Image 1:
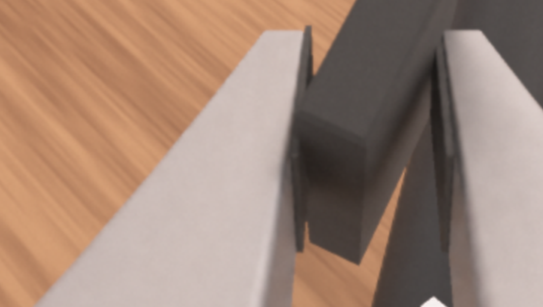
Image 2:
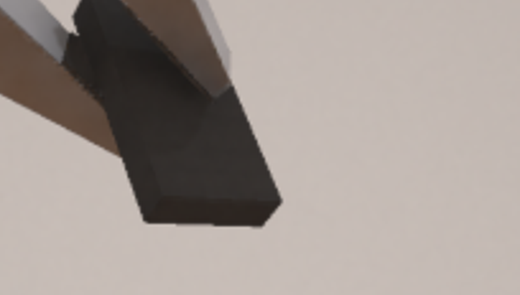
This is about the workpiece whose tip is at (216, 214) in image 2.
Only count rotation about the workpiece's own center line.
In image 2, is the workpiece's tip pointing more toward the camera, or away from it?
Toward
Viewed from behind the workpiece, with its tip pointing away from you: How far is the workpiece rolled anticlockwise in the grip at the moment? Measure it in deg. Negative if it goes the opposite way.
-25.1
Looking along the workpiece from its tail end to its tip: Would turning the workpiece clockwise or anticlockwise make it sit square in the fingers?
Anticlockwise
